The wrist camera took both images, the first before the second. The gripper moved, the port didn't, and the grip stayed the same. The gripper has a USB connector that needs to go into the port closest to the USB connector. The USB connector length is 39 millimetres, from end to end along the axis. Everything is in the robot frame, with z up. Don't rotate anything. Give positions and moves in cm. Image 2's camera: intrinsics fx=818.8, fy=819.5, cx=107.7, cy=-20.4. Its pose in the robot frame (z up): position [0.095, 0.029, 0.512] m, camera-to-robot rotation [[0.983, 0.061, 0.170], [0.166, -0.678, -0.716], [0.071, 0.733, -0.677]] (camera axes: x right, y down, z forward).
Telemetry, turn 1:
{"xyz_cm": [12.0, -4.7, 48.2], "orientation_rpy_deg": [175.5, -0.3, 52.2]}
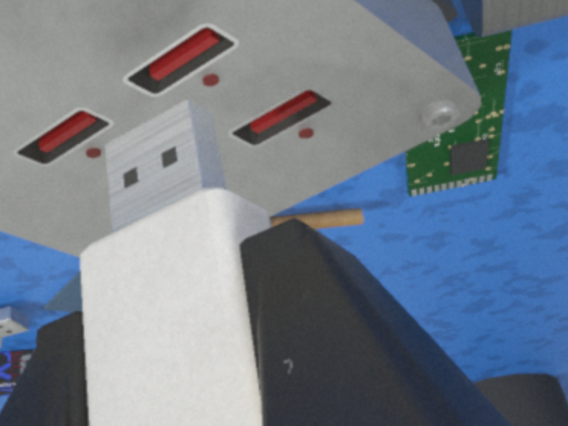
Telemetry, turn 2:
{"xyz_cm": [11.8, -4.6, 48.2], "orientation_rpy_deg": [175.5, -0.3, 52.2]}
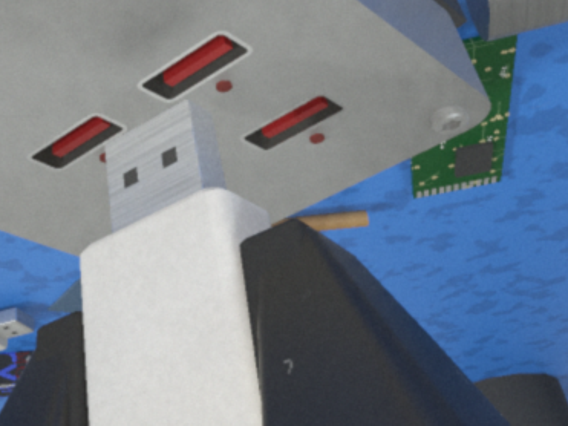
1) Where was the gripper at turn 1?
[12.0, -4.7, 48.2]

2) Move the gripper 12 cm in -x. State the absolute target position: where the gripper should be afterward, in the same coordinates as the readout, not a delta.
[-0.2, -4.6, 48.2]
